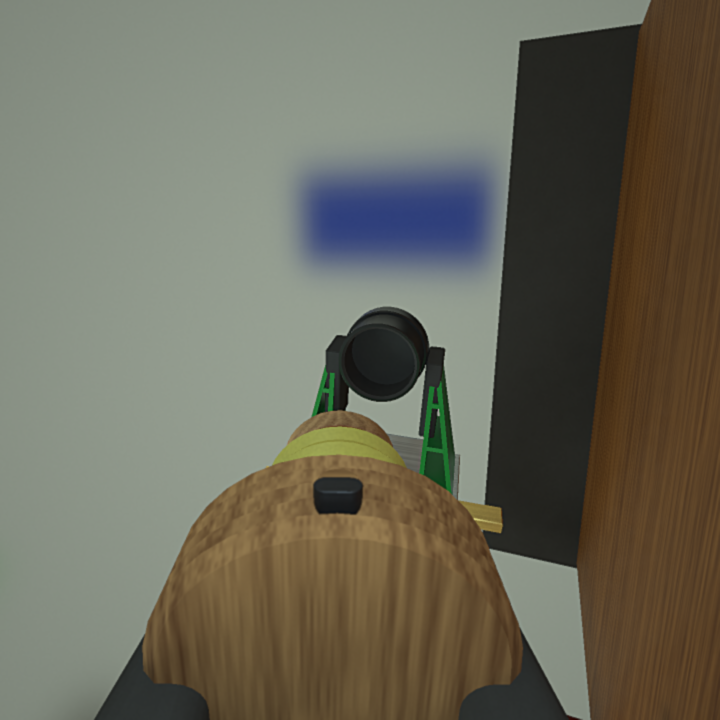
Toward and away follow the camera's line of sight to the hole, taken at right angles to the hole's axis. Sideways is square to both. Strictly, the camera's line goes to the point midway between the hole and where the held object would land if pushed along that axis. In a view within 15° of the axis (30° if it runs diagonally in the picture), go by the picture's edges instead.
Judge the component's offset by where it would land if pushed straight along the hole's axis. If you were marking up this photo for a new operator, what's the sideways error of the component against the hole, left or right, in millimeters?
Right, 2.9 mm

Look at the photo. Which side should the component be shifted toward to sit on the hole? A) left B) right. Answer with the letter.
A

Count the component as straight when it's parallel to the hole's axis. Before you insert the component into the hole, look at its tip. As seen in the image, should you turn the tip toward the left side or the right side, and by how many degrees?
The right side, 13 degrees

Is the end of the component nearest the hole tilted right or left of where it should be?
left

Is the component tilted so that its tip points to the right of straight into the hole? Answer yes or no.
no
